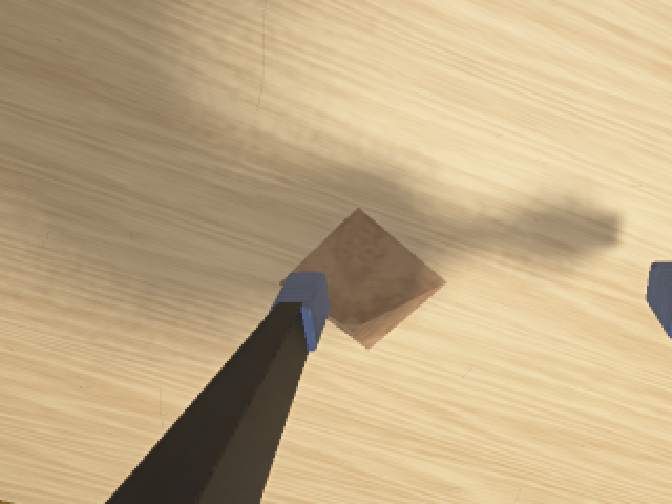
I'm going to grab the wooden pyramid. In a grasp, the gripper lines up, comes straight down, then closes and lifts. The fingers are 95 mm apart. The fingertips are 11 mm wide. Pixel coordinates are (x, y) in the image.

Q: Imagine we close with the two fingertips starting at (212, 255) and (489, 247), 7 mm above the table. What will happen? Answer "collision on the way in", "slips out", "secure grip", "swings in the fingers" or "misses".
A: slips out
